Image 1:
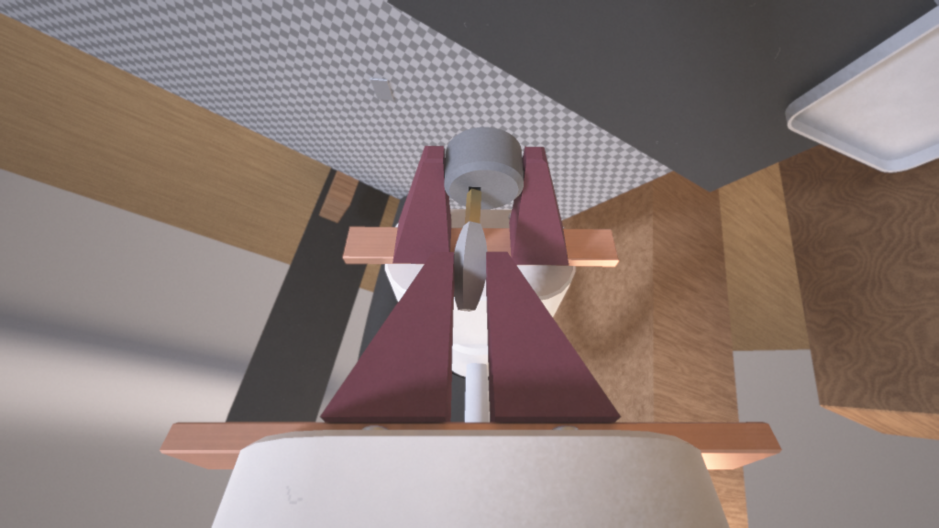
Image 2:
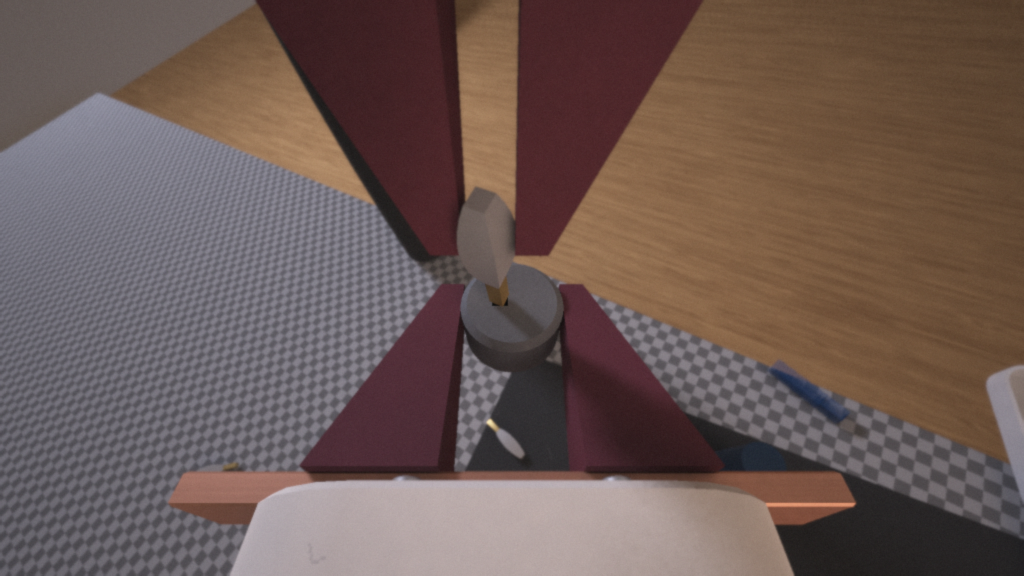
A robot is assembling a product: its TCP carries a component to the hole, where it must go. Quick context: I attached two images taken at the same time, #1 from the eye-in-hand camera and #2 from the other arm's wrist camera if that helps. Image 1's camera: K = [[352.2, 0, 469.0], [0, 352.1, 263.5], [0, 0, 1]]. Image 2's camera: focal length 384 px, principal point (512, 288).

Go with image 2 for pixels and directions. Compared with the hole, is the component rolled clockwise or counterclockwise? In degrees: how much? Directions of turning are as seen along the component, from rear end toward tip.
25° clockwise
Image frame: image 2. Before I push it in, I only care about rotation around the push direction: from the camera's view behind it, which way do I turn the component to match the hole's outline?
Counterclockwise
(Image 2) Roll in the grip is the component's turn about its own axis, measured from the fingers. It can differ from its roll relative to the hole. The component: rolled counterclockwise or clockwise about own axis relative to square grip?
clockwise
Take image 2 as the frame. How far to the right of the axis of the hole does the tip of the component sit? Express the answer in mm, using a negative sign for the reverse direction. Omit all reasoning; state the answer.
0
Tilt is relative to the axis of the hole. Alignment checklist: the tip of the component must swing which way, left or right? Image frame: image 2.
left
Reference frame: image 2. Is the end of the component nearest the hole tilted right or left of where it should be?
right
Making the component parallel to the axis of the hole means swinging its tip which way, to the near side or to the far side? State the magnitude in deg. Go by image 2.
7° to the near side
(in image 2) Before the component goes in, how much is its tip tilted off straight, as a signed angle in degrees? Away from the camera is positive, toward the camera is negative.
+7°
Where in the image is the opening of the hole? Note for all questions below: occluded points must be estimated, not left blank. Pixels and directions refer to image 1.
(474, 190)
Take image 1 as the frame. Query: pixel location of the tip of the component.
(474, 191)
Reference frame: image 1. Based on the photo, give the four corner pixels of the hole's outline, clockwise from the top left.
(468, 186), (481, 186), (480, 194), (468, 193)
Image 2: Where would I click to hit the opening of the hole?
(500, 299)
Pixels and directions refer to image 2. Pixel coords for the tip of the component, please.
(499, 298)
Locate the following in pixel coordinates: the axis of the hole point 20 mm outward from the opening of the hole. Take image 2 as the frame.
(497, 253)
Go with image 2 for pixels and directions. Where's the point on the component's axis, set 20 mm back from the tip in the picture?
(492, 262)
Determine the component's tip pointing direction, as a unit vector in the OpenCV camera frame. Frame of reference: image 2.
[0.05, 0.43, 0.90]
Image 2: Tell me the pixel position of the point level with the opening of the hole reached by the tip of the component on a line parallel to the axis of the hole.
(499, 299)
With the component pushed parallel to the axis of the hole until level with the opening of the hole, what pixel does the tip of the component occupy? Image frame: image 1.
(474, 190)
